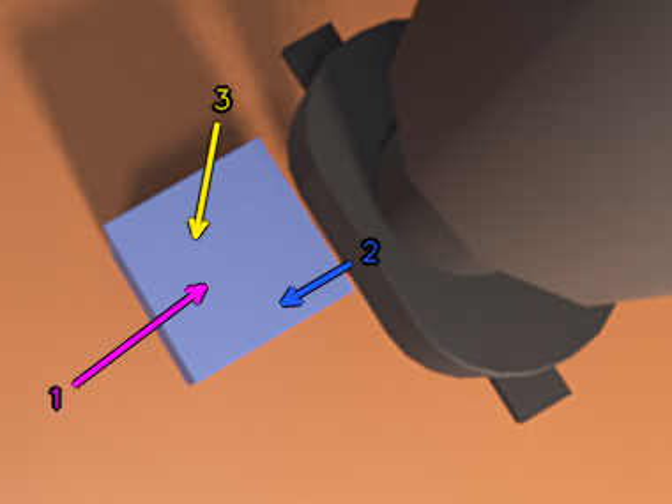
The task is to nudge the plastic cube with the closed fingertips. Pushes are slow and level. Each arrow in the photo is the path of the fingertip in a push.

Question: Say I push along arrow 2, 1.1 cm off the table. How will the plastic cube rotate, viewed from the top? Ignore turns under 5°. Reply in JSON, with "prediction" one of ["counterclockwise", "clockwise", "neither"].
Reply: {"prediction": "clockwise"}
